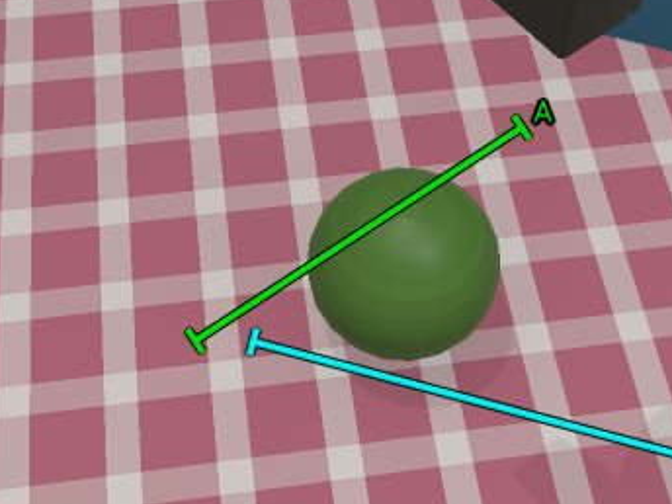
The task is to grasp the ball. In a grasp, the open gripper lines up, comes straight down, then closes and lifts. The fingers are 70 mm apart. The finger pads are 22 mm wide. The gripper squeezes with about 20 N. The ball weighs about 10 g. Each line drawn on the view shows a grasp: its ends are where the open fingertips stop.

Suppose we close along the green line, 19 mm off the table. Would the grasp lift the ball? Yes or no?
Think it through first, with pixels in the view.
Open fingertips: (195, 340) and (521, 127)
Way in: clear.
The fingers overlap it by 14 mm from their tips.
Width at the pads: 30 mm
Once gripped, the pads press on it about 10° from head-on.
Weight: about 10 g
Center of mass: (403, 264), 6 mm horizontally from the middle of where it's gripped
The pads can hold that.
Answer: Yes
